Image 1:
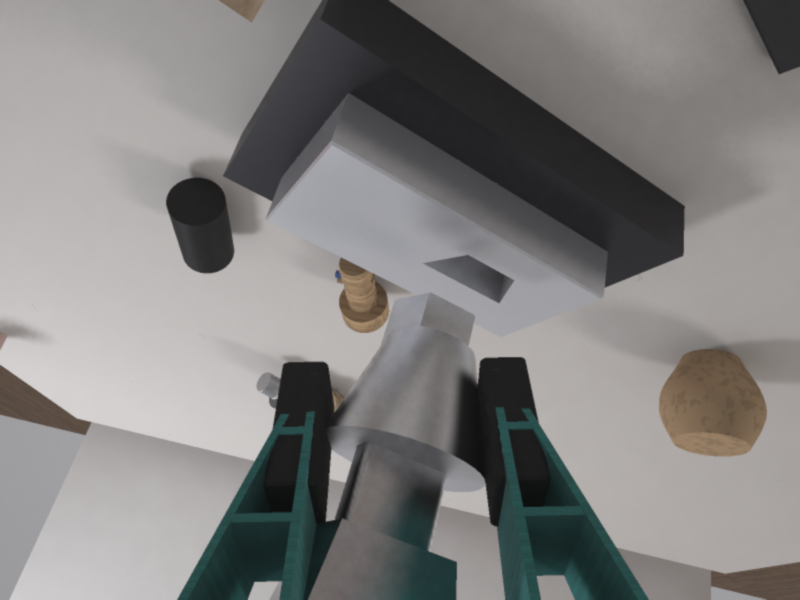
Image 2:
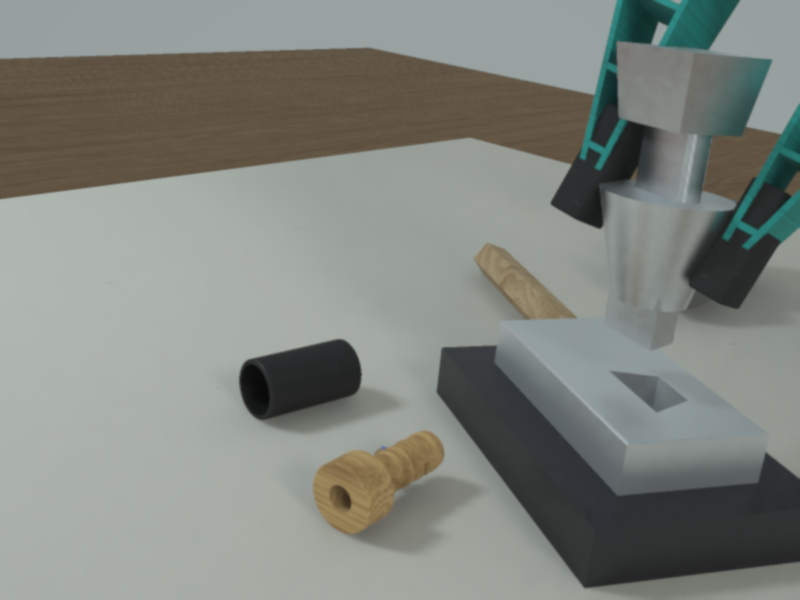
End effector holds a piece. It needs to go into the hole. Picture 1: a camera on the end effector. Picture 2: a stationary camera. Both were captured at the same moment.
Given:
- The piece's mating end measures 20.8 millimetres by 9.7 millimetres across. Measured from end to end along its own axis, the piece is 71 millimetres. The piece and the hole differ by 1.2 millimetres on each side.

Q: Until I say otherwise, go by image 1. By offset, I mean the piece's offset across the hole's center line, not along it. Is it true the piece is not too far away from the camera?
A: Yes

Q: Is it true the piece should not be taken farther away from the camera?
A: No

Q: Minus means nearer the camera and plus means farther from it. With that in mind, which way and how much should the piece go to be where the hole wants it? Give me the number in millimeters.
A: +1.6 mm

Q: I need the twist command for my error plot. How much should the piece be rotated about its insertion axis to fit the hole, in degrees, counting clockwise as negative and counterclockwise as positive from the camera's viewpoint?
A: -4°

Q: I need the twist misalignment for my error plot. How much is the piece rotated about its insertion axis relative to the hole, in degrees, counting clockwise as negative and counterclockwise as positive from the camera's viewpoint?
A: 4°

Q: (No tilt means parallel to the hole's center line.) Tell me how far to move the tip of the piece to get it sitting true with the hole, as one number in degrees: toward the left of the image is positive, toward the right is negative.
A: 2°

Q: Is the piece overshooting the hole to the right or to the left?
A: left

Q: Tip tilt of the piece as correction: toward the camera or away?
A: As correction, the tip should be tilted 3° toward the camera.
